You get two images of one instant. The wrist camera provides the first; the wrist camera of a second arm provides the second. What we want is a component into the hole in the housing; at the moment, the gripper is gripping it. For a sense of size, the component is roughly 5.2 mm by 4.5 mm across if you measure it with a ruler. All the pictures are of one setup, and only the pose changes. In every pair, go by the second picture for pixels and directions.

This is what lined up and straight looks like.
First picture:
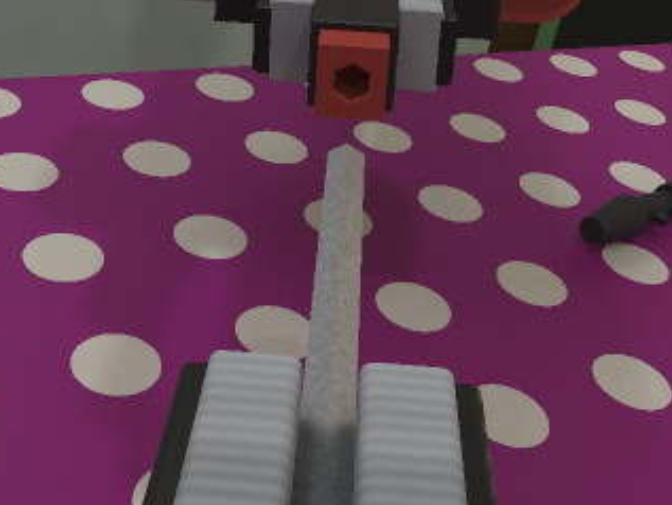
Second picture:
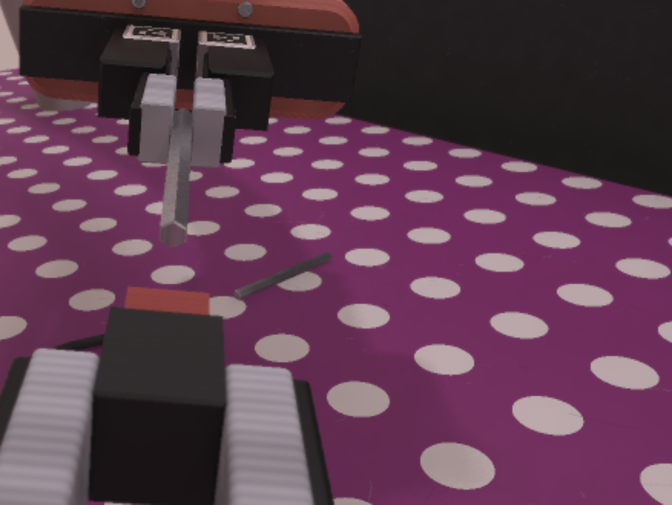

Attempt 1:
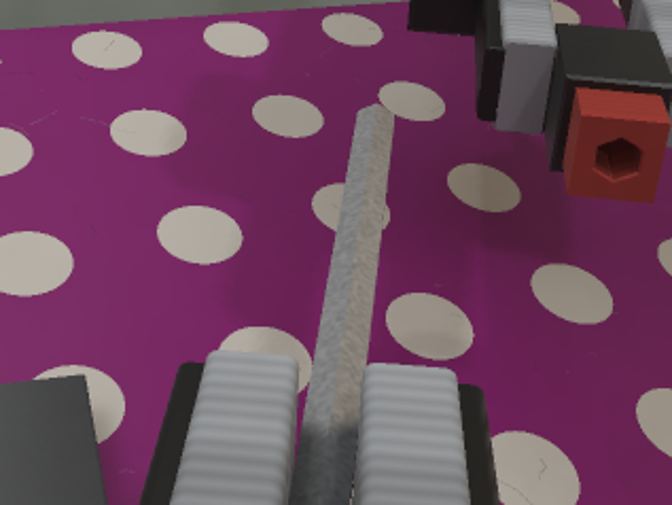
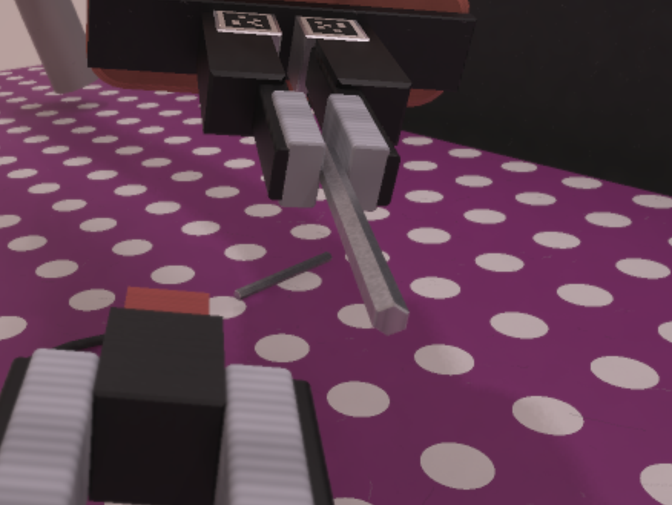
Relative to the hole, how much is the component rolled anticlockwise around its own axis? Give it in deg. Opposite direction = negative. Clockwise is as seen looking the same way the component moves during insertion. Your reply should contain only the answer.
0.0

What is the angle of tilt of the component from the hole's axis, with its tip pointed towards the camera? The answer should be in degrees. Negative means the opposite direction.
0.0

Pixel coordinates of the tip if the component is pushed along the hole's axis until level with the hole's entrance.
x=393, y=326

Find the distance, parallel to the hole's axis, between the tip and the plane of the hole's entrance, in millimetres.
1.4 mm

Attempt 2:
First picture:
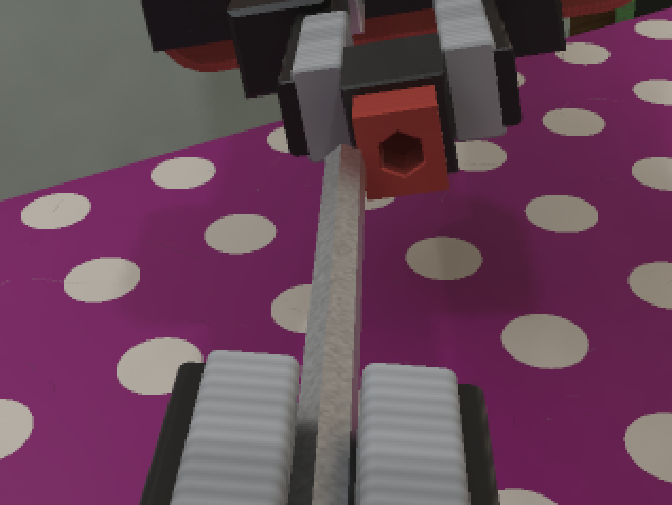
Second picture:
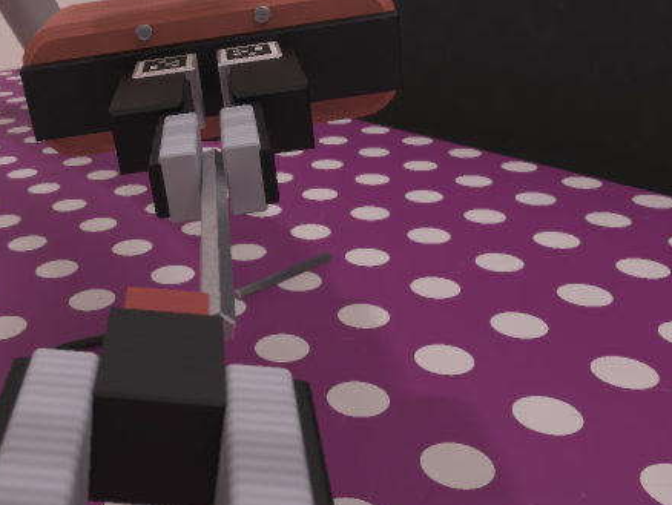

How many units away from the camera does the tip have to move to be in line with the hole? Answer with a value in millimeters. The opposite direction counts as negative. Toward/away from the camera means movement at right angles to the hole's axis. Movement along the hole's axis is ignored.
-0.2

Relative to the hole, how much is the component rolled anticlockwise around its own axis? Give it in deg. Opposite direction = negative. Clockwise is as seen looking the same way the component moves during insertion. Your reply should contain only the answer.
2.4

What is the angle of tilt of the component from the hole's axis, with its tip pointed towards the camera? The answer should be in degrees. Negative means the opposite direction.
0.0

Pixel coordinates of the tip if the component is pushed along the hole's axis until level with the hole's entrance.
x=217, y=330

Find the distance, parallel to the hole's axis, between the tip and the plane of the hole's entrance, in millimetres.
0.1 mm

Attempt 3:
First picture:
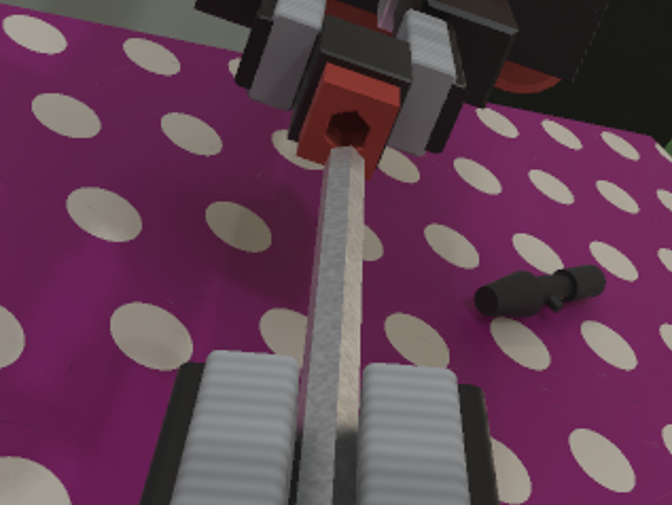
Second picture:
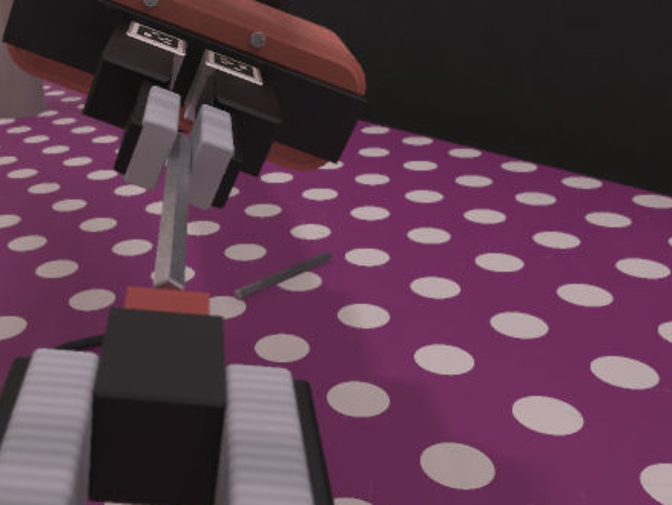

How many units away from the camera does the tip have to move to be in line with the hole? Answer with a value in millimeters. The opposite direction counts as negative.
-0.3

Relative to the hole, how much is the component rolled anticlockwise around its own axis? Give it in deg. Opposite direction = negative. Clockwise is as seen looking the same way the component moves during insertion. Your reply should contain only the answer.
0.0

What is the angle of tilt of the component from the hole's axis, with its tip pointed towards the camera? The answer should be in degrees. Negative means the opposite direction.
-0.2

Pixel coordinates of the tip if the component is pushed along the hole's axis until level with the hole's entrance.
x=165, y=329

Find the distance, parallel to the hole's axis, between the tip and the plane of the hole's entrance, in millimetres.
8.9 mm

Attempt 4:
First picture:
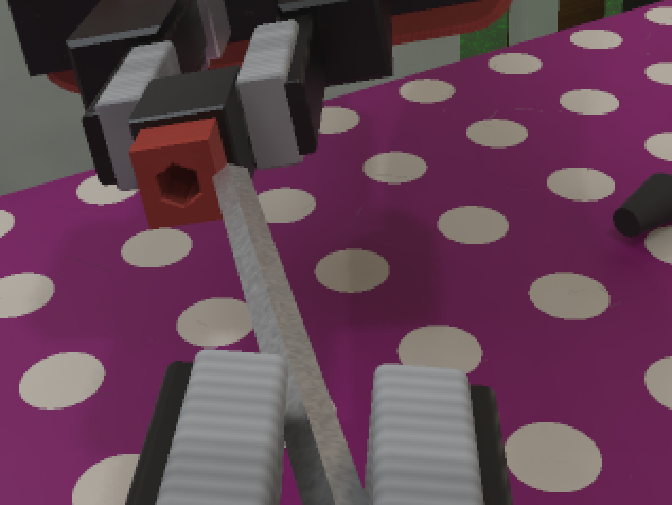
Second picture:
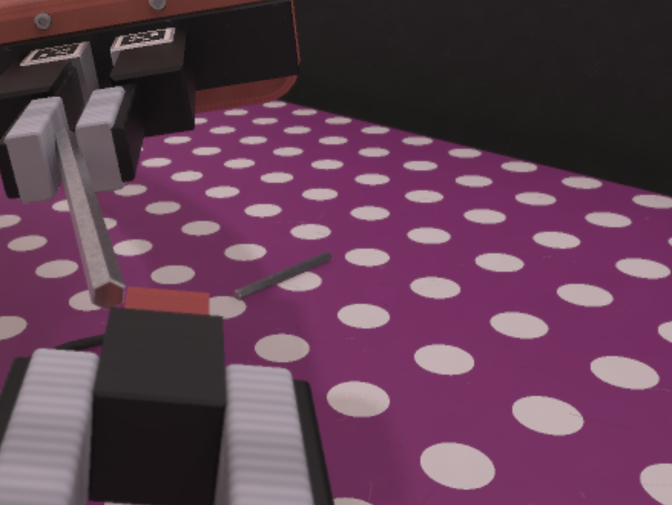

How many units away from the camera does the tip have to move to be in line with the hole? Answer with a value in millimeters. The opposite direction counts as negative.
0.9

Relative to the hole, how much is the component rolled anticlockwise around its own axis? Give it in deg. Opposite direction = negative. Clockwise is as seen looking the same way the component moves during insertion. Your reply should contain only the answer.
1.7

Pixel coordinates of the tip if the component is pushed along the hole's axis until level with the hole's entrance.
x=105, y=313

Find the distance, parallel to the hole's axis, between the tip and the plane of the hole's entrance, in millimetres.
4.4 mm

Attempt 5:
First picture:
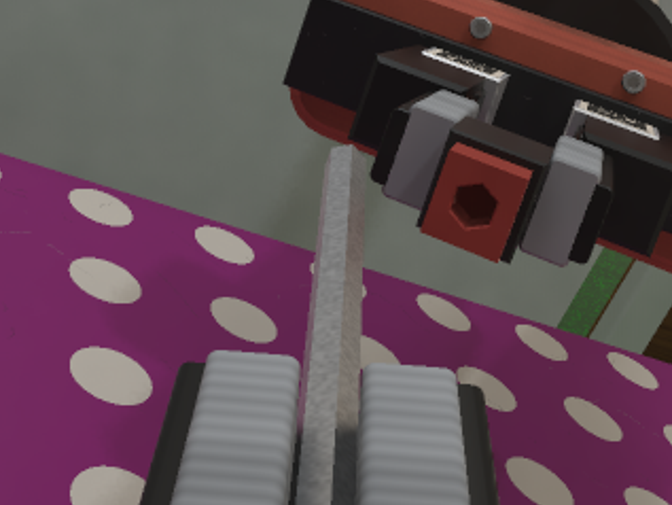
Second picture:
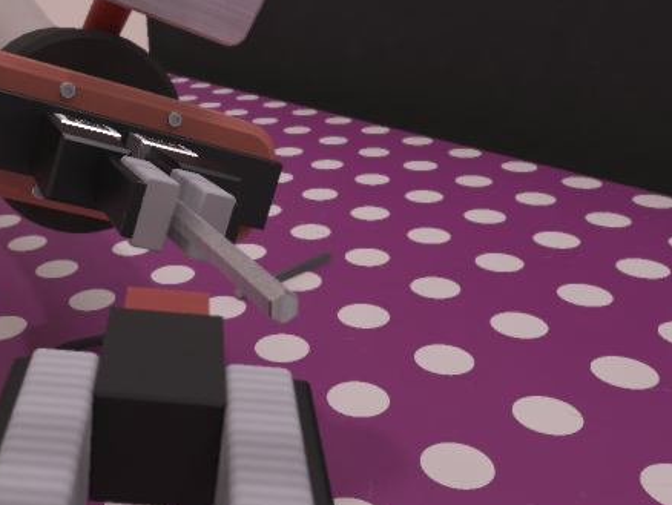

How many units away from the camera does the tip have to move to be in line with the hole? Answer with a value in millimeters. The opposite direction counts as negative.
-1.6

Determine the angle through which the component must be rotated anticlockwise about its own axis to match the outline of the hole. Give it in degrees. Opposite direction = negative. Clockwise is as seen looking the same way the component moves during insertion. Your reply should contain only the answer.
1.6

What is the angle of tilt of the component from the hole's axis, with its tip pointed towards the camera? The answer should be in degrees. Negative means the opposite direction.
9.7

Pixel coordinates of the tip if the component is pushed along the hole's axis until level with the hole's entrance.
x=288, y=333

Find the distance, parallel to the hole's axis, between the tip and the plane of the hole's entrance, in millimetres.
6.2 mm
